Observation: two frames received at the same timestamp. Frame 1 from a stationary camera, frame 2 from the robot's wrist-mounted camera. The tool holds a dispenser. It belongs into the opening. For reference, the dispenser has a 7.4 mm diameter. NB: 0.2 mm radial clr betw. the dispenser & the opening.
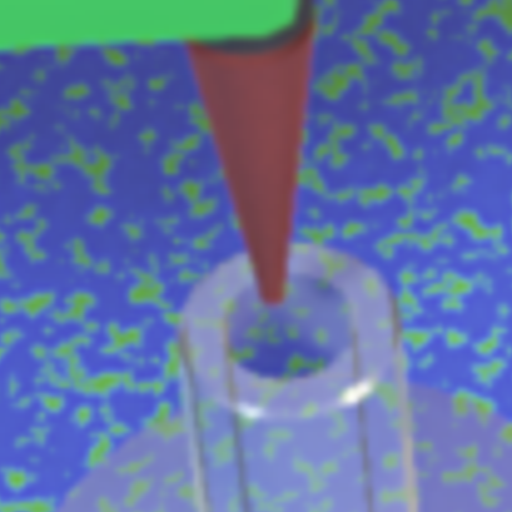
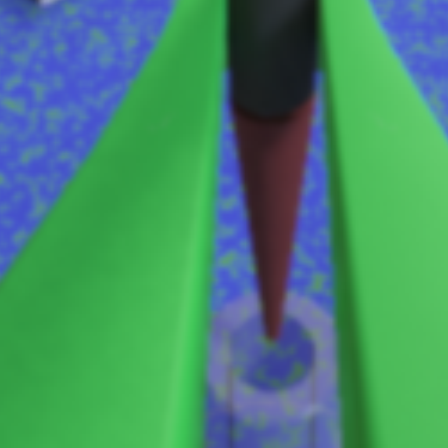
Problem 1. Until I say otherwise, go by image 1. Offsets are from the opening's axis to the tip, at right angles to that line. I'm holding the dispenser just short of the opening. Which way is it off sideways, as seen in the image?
Left.

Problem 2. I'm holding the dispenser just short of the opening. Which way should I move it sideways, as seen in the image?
Right.
